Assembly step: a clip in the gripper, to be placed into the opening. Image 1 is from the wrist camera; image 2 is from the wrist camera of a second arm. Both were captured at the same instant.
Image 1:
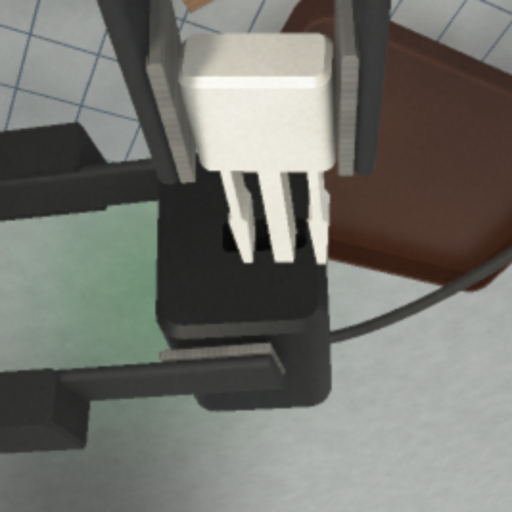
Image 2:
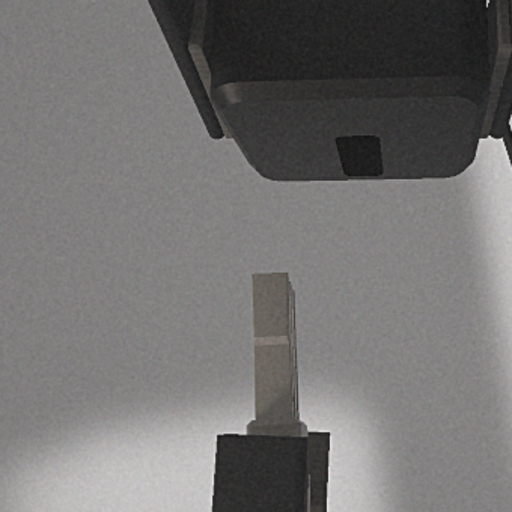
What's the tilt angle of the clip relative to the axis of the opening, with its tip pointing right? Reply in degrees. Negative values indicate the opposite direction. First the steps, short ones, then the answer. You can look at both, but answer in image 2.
Tip at (274, 283)
20 mm back along its center line: (277, 383)
If it were straight, that would be at (271, 384)
The difference has a component of 5.8 px right
At about 5.21 px/mm, that's 5.8 / 5.21 = 1.1 mm
Its rear end leans asin(1.1 / 20) = 3° that way, so its tip points left
Answer: -3
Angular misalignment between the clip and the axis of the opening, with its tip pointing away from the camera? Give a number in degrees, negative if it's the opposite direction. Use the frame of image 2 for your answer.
2
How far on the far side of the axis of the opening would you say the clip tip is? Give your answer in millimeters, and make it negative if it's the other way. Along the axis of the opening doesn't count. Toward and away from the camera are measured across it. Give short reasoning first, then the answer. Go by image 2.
Image 2: tip at (274, 283), opening at (360, 157)
Image 1: tip at (285, 247), opening at (264, 234)
Let g be the gap along the axis, d the offset away from image 2's camera, and s the offset to the right in image 2
s ≈ -16.6 mm
In image 2 it looks 24.4 mm out along the axis: 0.92 g + 0.4 d + 0.03 s = 24.4
In image 1 it looks 3.6 mm across the axis (right is positive): 0.96 d + 0.27 s = 3.6
Solving: g = 23.4 mm, d = 8.4 mm
Answer: 8.4
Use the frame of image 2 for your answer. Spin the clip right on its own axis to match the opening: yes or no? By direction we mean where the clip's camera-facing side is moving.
no
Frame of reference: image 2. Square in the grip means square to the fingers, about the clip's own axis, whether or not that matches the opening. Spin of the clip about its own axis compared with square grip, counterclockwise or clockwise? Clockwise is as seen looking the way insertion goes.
clockwise
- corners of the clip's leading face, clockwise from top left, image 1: (246, 231), (328, 233), (326, 263), (243, 262)
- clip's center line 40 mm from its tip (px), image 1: (259, 89)
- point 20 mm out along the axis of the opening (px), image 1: (255, 181)
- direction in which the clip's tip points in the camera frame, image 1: [0.06, 0.38, 0.92]
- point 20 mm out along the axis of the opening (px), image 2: (360, 258)
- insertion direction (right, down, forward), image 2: [0.00, -0.99, 0.14]
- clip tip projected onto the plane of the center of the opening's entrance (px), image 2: (276, 171)
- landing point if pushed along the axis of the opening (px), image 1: (293, 303)
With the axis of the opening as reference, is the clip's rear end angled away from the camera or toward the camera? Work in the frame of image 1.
away
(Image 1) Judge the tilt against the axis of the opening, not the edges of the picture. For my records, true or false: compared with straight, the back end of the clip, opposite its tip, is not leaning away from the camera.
False
